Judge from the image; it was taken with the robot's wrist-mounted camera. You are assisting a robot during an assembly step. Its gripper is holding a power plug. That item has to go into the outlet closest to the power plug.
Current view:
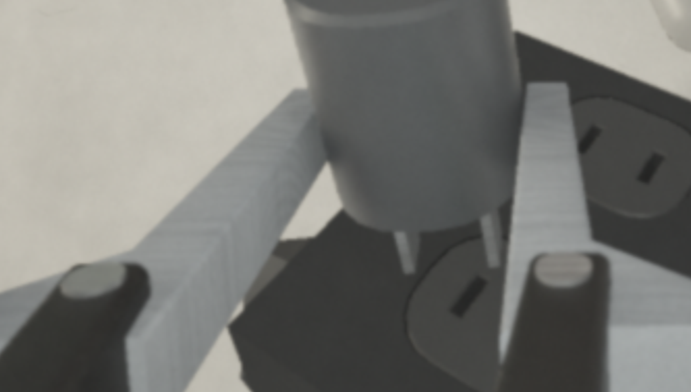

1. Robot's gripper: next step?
Swing the power plug's tail end 3° right and 7° to the near side, pivoting on its tip. Twist it 32° clockwise, as seen from its tail end. Shift the power plug 6.4 mm right and 7.2 mm to the near side. Then slide it straight in.
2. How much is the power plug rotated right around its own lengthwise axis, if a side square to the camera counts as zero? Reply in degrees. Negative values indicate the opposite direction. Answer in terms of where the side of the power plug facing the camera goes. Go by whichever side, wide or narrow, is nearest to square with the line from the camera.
-15
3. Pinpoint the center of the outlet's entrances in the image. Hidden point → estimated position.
(503, 313)
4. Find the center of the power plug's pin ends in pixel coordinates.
(454, 254)
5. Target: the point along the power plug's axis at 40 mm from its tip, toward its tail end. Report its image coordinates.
(409, 39)
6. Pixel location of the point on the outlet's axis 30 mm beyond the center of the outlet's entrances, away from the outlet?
(492, 180)
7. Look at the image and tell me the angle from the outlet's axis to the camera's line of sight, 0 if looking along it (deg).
33°
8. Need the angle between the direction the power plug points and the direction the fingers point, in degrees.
70°
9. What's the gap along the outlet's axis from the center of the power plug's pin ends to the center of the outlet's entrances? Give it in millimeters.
6.1 mm
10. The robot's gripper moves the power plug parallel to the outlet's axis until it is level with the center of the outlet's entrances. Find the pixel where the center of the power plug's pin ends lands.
(457, 279)
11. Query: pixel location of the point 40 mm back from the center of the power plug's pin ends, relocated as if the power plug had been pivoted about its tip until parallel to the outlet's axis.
(428, 59)
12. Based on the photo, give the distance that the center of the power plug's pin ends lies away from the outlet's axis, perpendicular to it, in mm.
9.6 mm
